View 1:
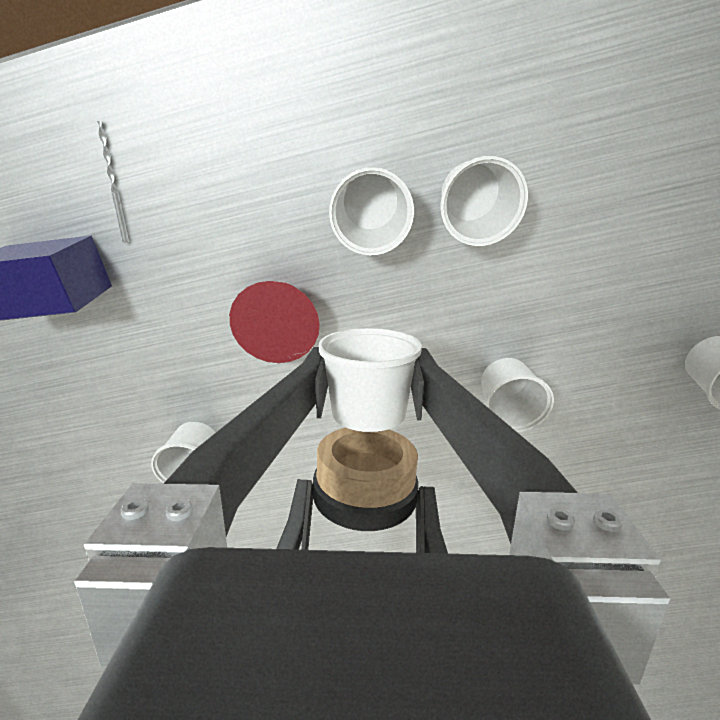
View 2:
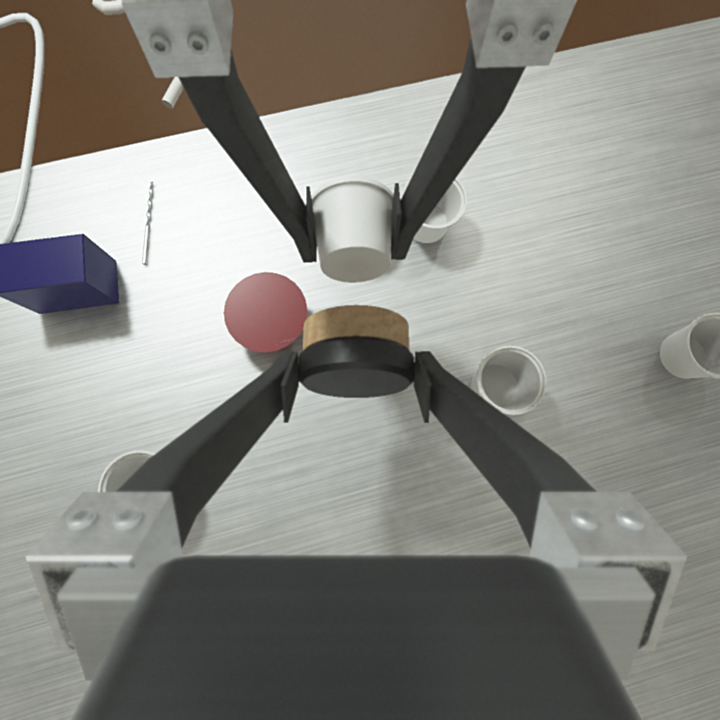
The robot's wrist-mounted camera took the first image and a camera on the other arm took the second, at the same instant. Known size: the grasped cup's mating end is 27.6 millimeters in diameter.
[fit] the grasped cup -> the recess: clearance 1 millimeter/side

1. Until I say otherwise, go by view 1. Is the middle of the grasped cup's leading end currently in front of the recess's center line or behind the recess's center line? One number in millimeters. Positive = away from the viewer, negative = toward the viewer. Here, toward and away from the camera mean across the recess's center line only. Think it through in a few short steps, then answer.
View 1: leading end at (368, 412), recess at (367, 450)
View 2: leading end at (355, 265), recess at (356, 327)
Let g be the gap along the axis, d the offset away from view 1's camera, and s the offset to the right in view 1
s ≈ -0.3 mm
In view 1 it looks 13.8 mm out along the axis: 0.84 g + 0.54 d = 13.8
In view 2 it looks 24.1 mm out along the axis: 0.92 g - 0.39 d + 0.01 s = 24.1
Solving: g = 22.3 mm, d = -9.2 mm
Answer: -9.2
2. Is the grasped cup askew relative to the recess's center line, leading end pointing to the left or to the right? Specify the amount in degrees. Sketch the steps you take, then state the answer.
Leading end at (368, 412)
20 mm back along its center line: (369, 363)
If it were straight, that would be at (371, 363)
The difference has a component of 2.3 px to the left
At about 2.79 px/mm, that's 2.3 / 2.79 = 0.8 mm
Its tail end leans asin(0.8 / 20) = 2° that way, so its leading end points to the right
Answer: 2° right
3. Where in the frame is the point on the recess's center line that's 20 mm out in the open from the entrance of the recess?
(370, 407)
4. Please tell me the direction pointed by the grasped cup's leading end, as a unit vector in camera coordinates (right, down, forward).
[0.00, 0.93, 0.37]
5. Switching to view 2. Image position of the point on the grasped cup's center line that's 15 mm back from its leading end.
(353, 233)
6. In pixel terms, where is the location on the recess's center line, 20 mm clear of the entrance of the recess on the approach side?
(356, 282)
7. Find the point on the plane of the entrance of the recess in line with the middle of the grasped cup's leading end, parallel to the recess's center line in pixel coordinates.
(354, 317)
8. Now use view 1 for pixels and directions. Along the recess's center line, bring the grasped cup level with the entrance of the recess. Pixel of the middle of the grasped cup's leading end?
(365, 463)
